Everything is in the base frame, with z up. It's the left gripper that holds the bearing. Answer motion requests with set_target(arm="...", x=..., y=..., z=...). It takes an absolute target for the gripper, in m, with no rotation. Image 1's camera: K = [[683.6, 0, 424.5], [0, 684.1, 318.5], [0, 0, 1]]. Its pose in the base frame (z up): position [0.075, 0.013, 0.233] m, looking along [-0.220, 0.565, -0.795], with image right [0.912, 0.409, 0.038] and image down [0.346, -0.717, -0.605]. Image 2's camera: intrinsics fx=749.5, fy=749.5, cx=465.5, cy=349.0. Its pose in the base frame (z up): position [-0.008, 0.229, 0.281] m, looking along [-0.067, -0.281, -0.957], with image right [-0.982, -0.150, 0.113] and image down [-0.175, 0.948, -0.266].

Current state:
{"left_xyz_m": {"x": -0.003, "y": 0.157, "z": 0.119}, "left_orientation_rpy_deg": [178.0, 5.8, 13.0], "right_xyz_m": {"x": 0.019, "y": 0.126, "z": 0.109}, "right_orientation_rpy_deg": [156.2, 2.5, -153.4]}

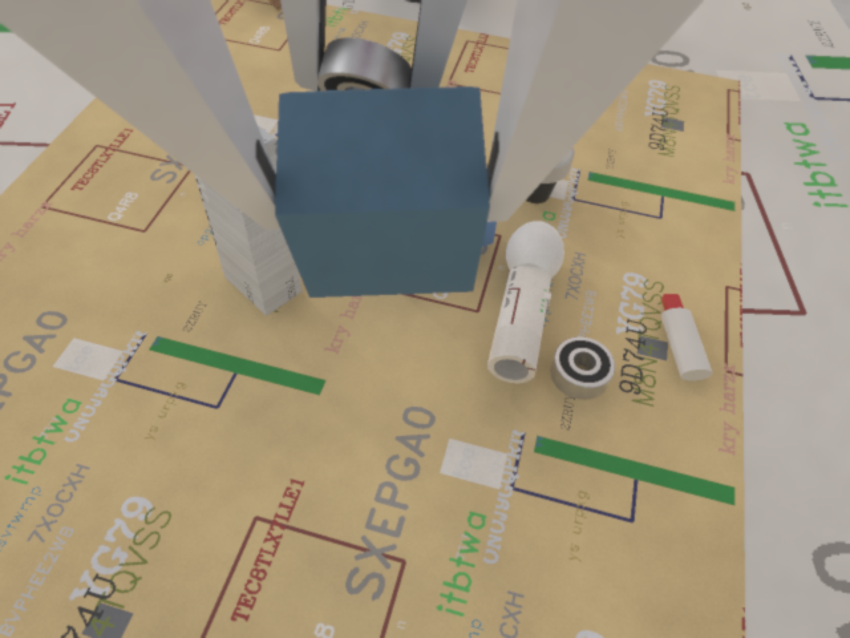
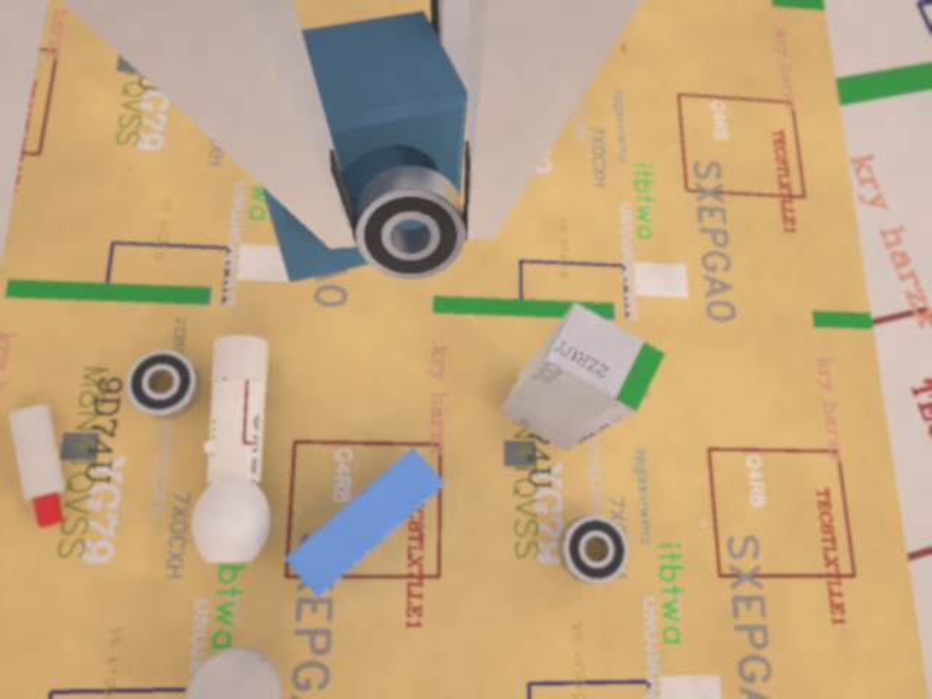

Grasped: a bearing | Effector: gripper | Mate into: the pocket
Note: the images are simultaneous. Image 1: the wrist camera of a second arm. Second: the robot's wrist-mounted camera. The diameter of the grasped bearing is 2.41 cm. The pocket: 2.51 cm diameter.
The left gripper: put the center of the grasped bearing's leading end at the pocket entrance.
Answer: set_target(arm="left", x=0.004, y=0.149, z=0.113)
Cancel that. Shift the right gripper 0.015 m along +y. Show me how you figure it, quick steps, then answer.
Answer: Now at {"x": 0.019, "y": 0.126, "z": 0.109}
Move by {"x": 0.000, "y": 0.015, "z": 0.000}
x: 0.019 + 0.000 = 0.019
y: 0.126 + 0.015 = 0.141
z: 0.109 + 0.000 = 0.109
Final answer: set_target(arm="right", x=0.019, y=0.141, z=0.109)
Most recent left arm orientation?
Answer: [178.0, 5.8, 13.0]
